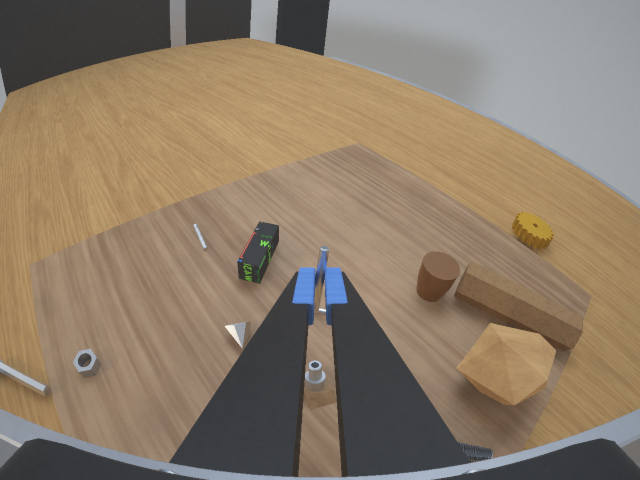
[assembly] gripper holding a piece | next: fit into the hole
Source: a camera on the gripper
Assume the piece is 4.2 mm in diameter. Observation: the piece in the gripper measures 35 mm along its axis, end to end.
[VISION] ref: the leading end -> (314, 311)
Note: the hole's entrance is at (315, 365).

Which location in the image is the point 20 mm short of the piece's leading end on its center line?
(320, 276)
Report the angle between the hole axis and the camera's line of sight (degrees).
43
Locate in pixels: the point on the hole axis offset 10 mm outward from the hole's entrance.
(314, 352)
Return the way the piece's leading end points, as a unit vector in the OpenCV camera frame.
[-0.14, 0.89, 0.44]
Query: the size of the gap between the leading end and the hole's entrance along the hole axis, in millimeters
44.0
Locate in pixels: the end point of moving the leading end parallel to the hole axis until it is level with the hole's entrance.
(315, 371)
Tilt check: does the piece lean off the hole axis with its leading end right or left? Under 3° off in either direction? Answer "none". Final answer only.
Left
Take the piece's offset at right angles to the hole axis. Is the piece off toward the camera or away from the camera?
toward the camera
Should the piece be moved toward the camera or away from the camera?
away from the camera
